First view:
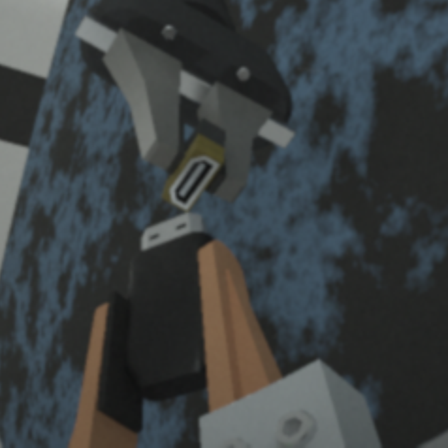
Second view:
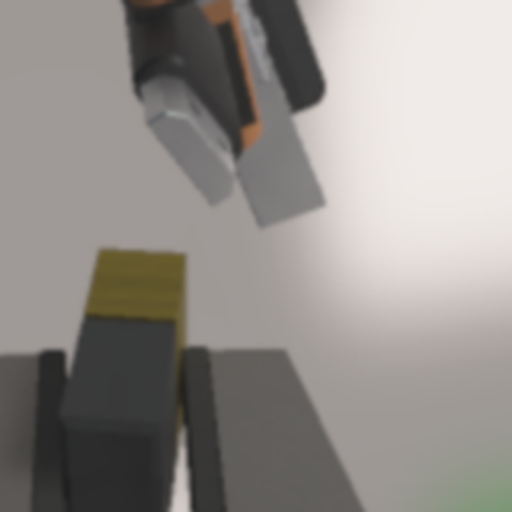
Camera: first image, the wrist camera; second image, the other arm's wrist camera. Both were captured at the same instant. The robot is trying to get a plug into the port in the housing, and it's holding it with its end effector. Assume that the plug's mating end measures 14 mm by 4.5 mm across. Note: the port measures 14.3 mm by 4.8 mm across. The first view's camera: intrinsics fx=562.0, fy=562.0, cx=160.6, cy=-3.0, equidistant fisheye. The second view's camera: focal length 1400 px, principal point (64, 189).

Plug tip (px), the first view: (172, 227)
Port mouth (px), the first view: (191, 181)
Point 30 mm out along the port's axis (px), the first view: (178, 241)
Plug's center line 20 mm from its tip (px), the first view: (173, 289)
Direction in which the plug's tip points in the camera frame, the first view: [0.00, -0.23, 0.97]
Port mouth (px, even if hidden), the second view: (143, 324)
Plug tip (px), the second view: (196, 157)
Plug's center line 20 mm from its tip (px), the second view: (181, 74)
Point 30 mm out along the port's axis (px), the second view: (173, 161)
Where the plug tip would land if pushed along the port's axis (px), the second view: (172, 313)
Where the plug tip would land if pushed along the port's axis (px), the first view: (185, 171)

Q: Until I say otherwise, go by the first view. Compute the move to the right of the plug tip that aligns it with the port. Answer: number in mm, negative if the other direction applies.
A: +2.1

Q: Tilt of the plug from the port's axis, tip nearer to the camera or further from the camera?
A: Nearer

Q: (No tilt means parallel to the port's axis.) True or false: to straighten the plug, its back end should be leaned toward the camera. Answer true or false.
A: true

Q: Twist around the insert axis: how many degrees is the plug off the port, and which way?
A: 33°, clockwise

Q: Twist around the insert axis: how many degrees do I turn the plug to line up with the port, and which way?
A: 33°, counterclockwise

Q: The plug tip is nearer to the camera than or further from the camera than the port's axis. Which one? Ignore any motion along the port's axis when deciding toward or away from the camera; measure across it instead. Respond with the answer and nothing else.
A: Nearer

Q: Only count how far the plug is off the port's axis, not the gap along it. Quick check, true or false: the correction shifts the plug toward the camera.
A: False

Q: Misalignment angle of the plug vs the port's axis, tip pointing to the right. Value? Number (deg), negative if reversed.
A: -9

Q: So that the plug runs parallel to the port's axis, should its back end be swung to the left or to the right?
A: Left
